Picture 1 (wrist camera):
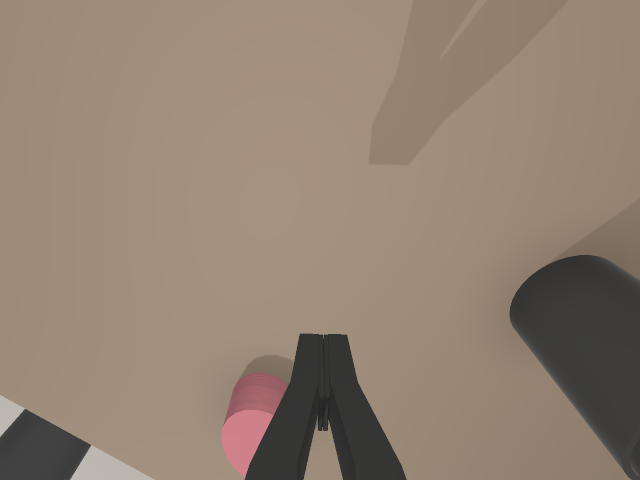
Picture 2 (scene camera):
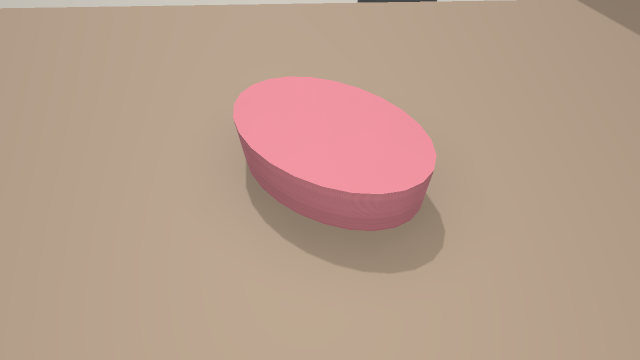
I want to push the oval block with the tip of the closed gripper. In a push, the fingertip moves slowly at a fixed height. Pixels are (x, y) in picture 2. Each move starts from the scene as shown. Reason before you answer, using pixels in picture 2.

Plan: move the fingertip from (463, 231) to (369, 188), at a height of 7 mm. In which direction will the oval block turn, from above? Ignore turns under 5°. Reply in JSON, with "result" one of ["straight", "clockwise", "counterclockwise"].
Center of mass: (329, 150)
Looking along the push, its line passes 4 mm left of the center of mass.
That leaves almost no lever to turn it.
Answer: {"result": "straight"}

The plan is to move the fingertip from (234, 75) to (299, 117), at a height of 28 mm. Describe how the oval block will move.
Center of mass: (329, 150)
Looking along the push, its line passes 1 mm right of the center of mass.
That leaves almost no lever to turn it.
Answer: It slides along with almost no turn.

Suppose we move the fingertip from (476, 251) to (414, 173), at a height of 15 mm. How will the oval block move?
Center of mass: (329, 150)
Looking along the push, its line passes 30 mm right of the center of mass.
Pushing on the right turns it counterclockwise.
Answer: It slides, and turns counterclockwise by about 10° (seen from above).
